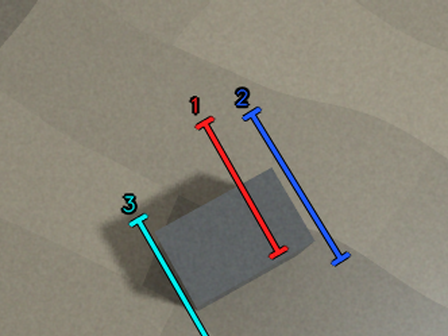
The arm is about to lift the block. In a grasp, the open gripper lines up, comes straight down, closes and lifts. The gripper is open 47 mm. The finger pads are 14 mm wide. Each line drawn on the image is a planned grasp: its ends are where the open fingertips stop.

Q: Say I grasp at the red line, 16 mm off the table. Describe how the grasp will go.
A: A finger hits the block on the way in.
